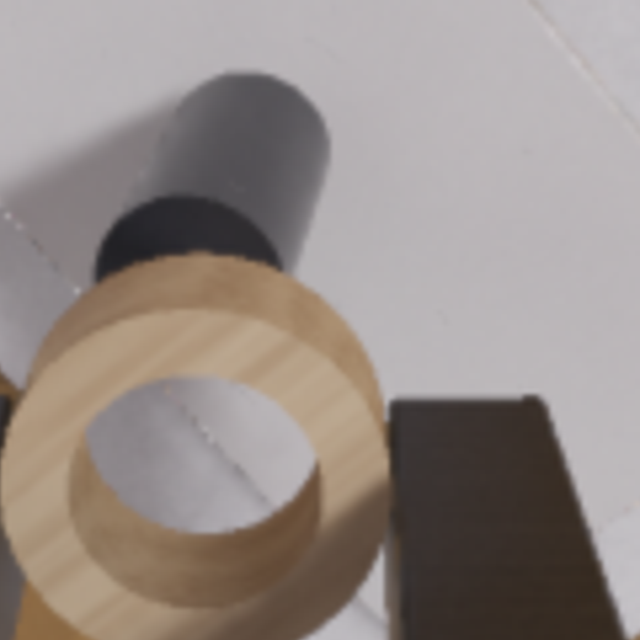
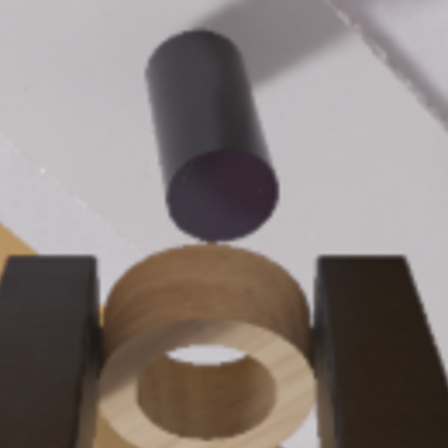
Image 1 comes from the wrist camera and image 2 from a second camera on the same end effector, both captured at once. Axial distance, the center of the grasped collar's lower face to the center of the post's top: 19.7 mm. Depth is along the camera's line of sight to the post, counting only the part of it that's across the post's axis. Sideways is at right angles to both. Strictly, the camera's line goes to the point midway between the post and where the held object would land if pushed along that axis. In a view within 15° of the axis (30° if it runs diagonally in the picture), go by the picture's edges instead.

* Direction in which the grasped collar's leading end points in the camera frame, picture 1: [0.00, -0.12, 0.99]

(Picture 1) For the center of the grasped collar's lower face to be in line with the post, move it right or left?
Left

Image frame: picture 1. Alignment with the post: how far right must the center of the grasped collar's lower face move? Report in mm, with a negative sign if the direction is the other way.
-4
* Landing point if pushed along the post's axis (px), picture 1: x=253, y=288
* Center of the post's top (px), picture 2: x=223, y=196
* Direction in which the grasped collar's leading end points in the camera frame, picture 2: [0.00, -0.63, 0.77]
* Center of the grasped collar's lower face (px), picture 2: x=206, y=317
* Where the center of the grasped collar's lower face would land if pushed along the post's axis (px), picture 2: x=184, y=200
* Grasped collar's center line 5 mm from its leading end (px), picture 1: x=199, y=458
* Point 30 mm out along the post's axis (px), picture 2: x=265, y=385
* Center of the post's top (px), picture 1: x=188, y=286
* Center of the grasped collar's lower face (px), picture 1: x=203, y=425

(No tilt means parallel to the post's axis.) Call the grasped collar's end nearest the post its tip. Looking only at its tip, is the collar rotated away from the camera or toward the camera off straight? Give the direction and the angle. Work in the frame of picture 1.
Away from the camera, 7°

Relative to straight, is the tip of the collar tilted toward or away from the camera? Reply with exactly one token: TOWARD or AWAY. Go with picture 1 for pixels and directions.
AWAY

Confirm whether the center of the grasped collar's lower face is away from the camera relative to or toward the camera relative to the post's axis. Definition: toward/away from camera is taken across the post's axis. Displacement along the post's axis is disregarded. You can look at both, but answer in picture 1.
Toward

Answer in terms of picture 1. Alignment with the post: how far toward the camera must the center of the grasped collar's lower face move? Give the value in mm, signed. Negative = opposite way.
-2
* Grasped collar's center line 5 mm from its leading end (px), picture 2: x=206, y=355
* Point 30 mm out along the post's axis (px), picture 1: x=90, y=509

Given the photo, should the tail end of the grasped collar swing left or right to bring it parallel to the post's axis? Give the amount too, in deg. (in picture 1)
Left, 4°

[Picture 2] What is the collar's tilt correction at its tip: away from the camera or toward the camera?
The tip needs 4° away from the camera.

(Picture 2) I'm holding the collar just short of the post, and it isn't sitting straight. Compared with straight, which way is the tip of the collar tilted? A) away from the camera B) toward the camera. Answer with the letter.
B

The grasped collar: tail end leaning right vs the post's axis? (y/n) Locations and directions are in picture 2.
No

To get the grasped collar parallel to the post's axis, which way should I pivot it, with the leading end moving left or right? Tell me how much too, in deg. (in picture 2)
Left, 8°
